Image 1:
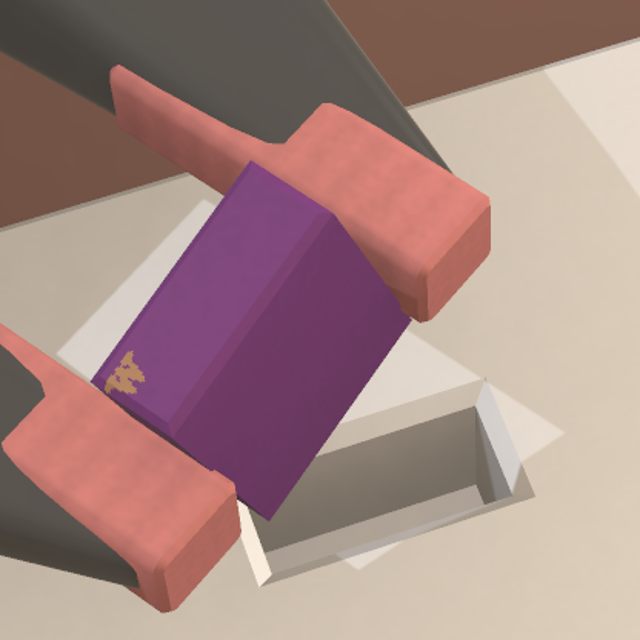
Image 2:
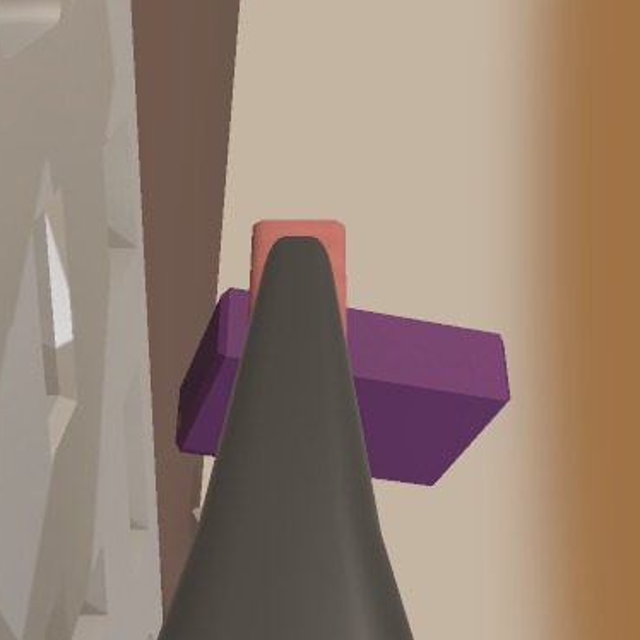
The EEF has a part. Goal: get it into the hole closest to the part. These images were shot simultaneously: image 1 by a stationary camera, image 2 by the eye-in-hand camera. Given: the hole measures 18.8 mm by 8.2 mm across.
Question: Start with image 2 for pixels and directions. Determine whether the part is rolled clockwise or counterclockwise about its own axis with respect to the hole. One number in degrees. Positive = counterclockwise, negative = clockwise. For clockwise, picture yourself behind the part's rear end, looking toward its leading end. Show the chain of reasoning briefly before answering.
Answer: Across its leading end, its midline runs from (195, 400) to (199, 345)
Matched to the hole, that would run from (199, 386) to (194, 357)
So it's rolled about 33° counterclockwise
Answer: 33
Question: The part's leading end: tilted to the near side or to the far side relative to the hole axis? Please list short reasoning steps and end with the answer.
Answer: If it were straight, the part would be seen about 84° from end-on
It's seen about 99° from end-on
Its rear end leans 99 - 84 = 15° to the far side, so its leading end points to the near side
Answer: near side
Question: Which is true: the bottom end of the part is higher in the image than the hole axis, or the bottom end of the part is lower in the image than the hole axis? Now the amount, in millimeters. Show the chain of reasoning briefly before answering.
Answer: Leading end at (197, 372), hole at (56, 320)
Gap along the axis ≈ 12.3 mm
Pushed straight in, it lands at (55, 372)
Its miss has a component of 51.7 px toward the bottom of the picture
Scale that way ≈ 11.54 px/mm
Offset = 51.7 / 11.54 = 4.5 mm
Answer: 4.5 mm lower
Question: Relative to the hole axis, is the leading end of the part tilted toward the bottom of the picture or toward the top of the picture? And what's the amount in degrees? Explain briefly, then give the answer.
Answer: Leading end at (197, 372)
20 mm back along its center line: (411, 405)
If it were straight, that would be at (426, 372)
The difference has a component of 35.1 px toward the bottom of the picture
At about 11.34 px/mm, that's 35.1 / 11.34 = 3.1 mm
Its rear end leans asin(3.1 / 20) = 9° that way, so its leading end points toward the top of the picture
Answer: 9° up
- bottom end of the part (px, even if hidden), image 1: (305, 397)
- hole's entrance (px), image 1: (374, 480)
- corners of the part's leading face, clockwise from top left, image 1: (341, 284), (402, 324), (269, 511), (208, 470)
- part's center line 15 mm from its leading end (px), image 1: (252, 340)
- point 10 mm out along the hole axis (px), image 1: (370, 414)
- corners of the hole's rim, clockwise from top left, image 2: (59, 203), (73, 395), (53, 439), (37, 234)
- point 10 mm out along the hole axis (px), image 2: (170, 320)
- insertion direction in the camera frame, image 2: [-1.00, 0.00, 0.00]
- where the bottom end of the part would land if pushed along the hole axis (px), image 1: (314, 478)
